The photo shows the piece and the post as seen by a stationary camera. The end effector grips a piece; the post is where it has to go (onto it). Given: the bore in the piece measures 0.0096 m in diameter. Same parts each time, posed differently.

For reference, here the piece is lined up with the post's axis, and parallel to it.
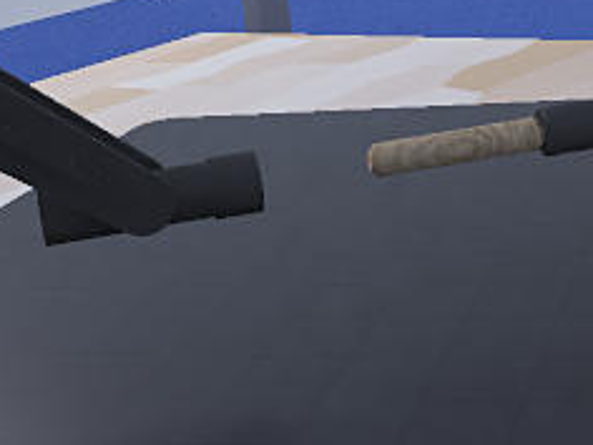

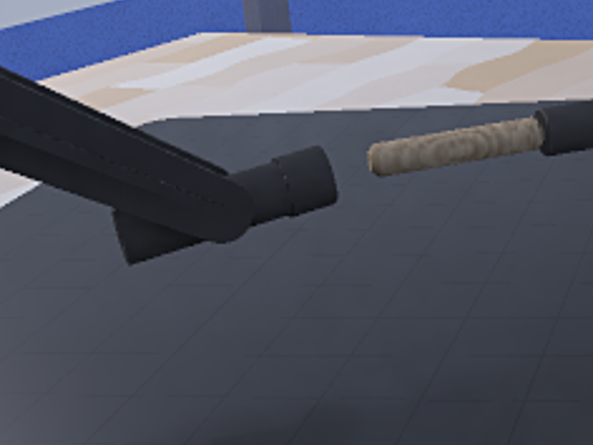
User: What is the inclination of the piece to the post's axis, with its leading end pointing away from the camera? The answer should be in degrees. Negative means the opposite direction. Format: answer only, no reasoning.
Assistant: +5
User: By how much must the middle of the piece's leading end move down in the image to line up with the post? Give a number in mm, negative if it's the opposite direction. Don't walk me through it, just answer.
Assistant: -1.3
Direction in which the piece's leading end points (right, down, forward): [0.91, -0.28, 0.29]

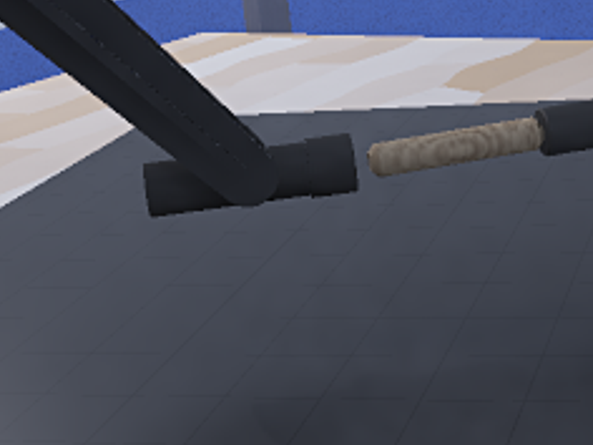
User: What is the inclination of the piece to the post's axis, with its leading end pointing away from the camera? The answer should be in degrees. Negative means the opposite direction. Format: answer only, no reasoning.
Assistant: -5
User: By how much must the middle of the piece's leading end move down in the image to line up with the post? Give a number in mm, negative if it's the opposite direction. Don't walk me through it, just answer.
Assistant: +0.6
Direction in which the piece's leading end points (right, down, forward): [0.98, -0.13, 0.13]

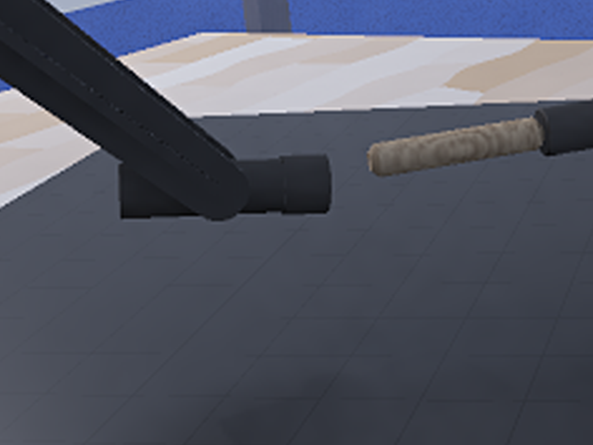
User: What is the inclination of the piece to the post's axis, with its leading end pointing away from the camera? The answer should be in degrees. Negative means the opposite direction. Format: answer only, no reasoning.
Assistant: +2
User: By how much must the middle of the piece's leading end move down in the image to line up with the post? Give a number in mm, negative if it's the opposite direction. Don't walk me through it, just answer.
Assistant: -3.7
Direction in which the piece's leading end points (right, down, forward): [0.97, -0.03, 0.25]

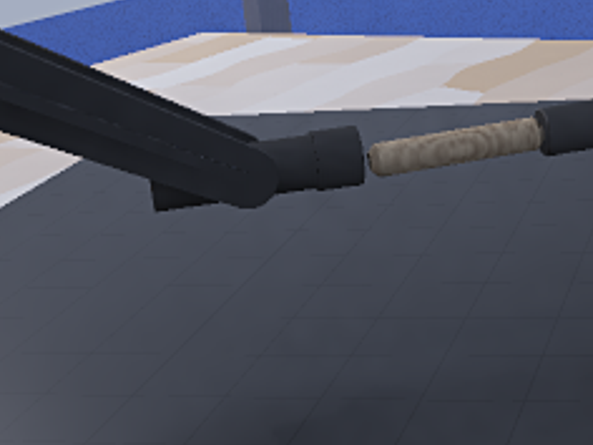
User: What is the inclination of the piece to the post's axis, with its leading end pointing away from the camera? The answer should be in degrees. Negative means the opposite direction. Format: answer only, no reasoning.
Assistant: 0
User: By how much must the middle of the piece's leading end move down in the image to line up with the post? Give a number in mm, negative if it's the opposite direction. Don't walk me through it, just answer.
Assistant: +2.3
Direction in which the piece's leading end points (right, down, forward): [0.97, -0.13, 0.21]

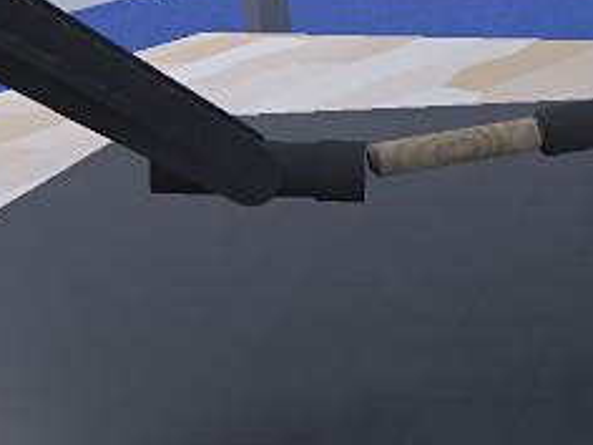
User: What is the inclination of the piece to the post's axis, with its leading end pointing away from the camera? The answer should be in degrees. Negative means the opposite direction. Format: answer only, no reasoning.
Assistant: -10
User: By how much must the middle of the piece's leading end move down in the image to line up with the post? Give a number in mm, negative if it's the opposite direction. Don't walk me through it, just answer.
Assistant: -2.3
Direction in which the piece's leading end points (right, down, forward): [1.00, 0.03, 0.04]

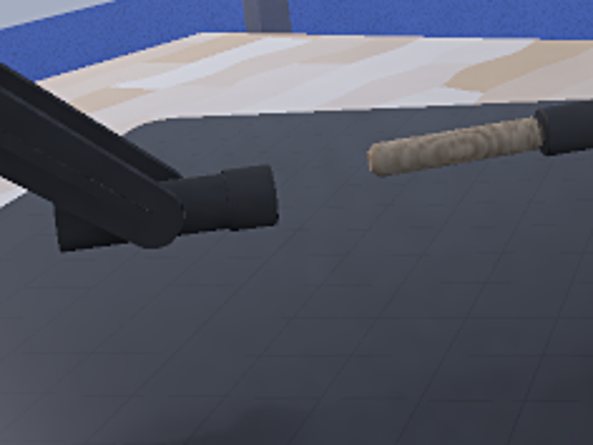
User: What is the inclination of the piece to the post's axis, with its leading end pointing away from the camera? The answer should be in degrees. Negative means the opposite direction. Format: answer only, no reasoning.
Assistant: 0
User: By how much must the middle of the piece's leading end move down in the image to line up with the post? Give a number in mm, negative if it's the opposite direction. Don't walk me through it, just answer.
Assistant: -4.0
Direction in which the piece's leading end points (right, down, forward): [0.97, -0.13, 0.21]
